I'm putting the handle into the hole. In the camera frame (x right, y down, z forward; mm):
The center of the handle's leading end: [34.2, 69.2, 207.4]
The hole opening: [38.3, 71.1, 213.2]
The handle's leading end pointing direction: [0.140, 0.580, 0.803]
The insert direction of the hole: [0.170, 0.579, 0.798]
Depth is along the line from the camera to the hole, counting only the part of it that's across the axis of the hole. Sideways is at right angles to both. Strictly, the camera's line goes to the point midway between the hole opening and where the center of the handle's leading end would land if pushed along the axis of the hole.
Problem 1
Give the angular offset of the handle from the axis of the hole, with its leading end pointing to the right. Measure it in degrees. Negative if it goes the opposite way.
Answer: -2
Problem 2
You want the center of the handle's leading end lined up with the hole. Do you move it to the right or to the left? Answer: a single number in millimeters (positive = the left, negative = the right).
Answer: -3.1
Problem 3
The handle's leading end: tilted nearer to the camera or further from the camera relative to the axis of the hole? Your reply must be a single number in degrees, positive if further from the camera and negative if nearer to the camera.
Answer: 0
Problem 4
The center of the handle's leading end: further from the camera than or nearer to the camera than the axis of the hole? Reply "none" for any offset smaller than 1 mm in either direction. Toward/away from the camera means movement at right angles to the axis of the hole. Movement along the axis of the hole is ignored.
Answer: Nearer
